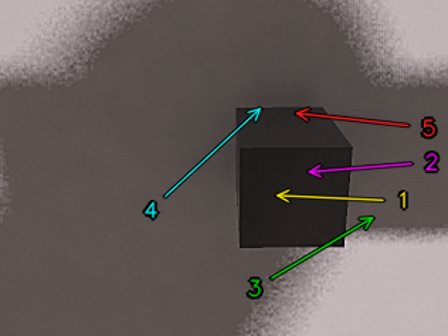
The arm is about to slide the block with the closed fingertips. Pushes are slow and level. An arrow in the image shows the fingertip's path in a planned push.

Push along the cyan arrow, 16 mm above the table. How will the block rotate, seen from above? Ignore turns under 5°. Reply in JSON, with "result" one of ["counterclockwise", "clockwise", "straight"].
{"result": "clockwise"}
